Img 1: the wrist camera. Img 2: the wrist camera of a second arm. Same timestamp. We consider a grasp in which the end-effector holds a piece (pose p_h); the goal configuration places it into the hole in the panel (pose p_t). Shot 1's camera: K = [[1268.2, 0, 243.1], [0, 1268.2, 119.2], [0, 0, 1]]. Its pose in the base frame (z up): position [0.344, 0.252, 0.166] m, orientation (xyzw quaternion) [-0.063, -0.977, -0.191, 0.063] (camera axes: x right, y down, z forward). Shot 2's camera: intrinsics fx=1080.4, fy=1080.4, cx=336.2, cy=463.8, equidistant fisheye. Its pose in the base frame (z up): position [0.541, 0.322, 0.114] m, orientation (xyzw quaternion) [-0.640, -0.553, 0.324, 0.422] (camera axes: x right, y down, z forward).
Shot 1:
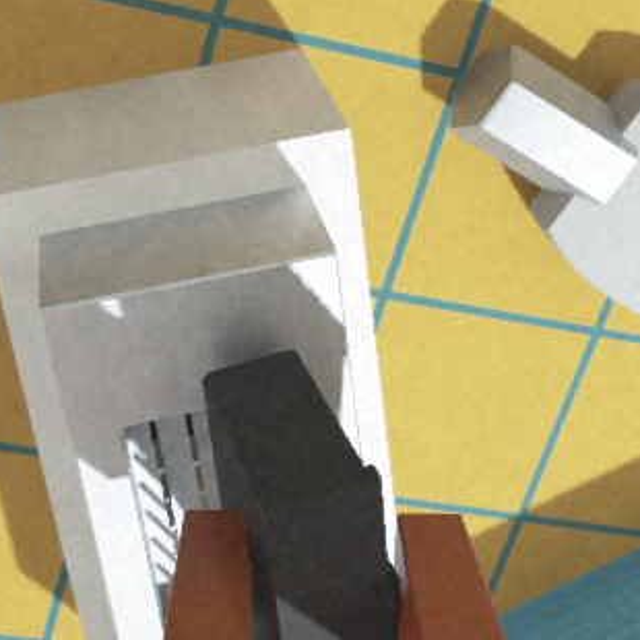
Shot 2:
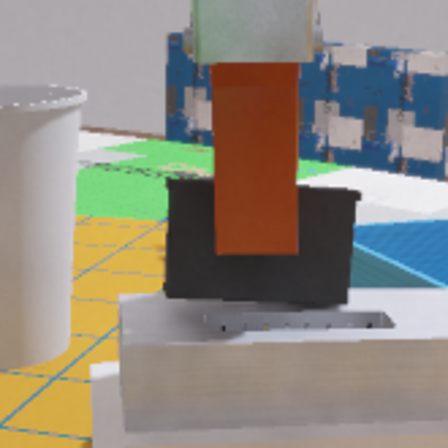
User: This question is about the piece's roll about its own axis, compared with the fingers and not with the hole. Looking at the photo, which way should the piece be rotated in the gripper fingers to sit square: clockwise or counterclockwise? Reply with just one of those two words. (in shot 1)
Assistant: clockwise

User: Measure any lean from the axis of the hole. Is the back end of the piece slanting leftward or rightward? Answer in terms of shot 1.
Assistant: It slants rightward.

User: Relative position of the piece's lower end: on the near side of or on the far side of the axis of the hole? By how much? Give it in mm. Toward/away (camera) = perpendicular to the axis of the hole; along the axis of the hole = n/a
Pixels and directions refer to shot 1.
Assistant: Near side, 7 mm

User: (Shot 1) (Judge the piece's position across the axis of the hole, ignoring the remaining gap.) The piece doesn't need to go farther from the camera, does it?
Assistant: Yes, it does.

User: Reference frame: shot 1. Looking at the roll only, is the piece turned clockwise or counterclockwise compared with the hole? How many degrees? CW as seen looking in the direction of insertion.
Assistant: Clockwise, 1 degree

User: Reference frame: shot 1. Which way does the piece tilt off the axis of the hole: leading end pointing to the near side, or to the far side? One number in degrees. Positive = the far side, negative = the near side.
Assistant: -4

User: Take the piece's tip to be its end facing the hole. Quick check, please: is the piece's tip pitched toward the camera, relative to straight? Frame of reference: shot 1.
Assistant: Yes
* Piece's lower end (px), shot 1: [265, 489]
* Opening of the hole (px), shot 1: [194, 547]
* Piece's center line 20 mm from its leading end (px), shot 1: [327, 619]
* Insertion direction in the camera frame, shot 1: [-0.15, -0.37, 0.92]
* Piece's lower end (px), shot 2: [254, 298]
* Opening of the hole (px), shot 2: [299, 320]
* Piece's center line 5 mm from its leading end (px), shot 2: [256, 273]
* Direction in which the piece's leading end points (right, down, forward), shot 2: [-0.08, 0.95, 0.29]
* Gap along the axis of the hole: 2 mm
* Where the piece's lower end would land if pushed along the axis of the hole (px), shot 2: [254, 307]
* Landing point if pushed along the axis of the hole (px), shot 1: [262, 479]

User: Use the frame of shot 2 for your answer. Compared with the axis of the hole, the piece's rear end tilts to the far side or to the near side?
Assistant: Far side

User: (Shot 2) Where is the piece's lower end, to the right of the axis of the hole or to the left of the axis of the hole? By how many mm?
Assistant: Left, 9 mm
